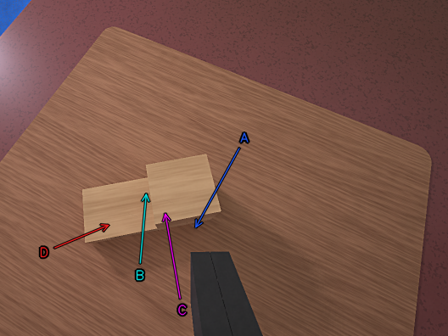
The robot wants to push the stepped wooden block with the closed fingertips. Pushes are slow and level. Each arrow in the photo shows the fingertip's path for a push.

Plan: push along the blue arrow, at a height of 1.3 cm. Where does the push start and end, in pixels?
From (239, 148) to (195, 227)

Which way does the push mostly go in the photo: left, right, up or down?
down

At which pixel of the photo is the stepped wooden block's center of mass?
(161, 199)

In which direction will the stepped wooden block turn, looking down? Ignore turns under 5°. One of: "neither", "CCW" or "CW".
CW
